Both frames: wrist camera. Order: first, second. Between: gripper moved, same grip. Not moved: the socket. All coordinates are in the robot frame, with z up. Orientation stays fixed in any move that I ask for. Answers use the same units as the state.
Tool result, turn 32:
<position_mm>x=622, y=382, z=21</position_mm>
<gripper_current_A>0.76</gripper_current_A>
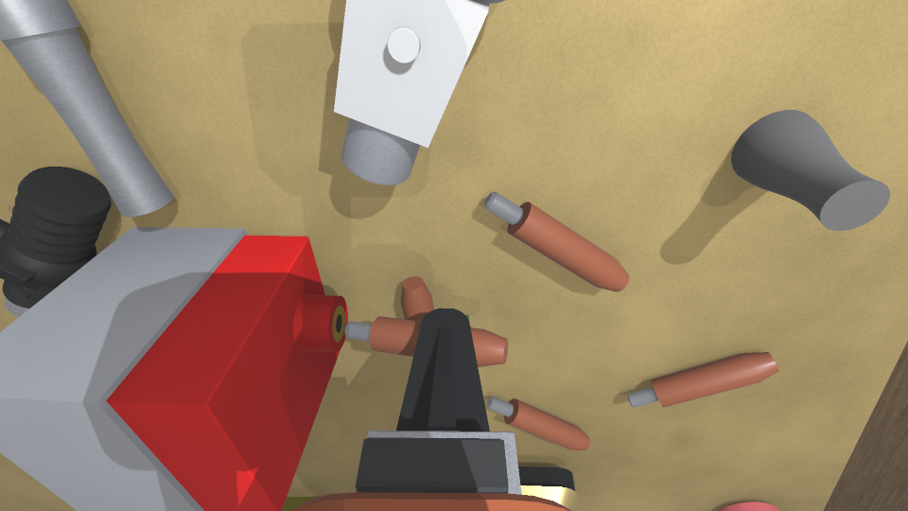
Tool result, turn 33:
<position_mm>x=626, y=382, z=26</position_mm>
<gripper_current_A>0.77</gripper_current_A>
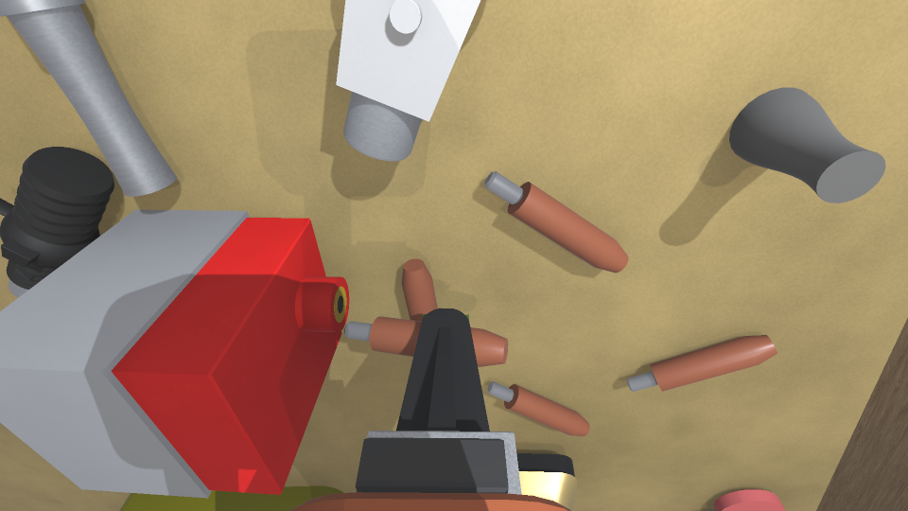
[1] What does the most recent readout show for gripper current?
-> 0.77 A
